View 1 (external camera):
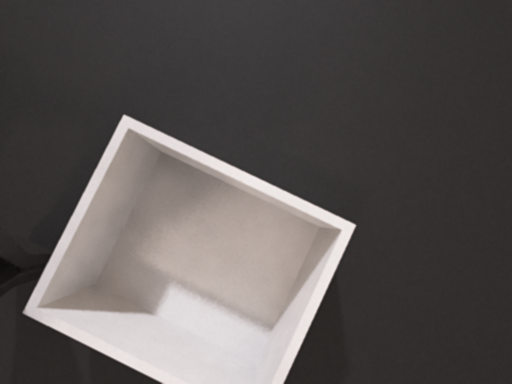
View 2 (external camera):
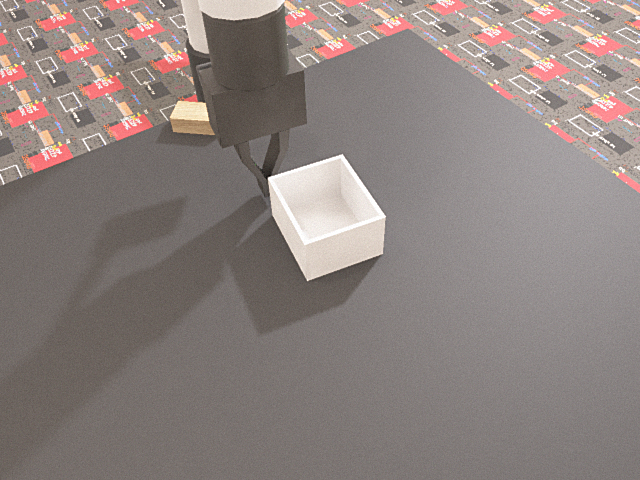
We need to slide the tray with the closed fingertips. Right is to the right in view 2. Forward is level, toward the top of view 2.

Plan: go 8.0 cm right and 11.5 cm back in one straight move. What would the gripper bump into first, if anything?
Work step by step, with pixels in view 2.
Path of the gripper's tip: (266, 189) to (338, 267)
Height above the table: 1.0 cm to 1.0 cm
After 1.9 cm, a finger hits the tray at (285, 172).
Answer: The tray
